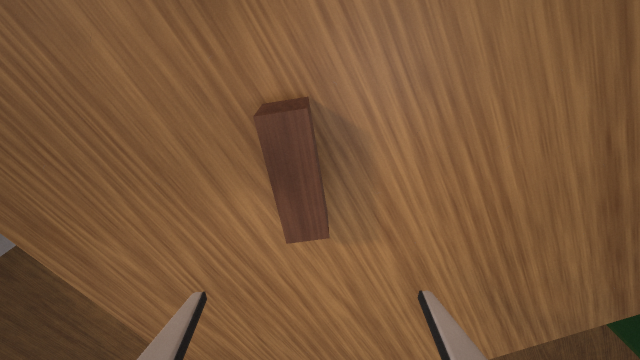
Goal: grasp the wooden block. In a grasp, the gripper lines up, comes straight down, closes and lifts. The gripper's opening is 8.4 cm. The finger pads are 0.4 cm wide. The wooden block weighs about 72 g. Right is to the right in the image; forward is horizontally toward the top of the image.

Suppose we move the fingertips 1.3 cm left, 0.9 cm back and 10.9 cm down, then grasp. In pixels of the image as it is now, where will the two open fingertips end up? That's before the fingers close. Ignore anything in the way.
(240, 183) and (352, 183)

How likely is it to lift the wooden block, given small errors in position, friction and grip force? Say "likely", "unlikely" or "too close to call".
likely
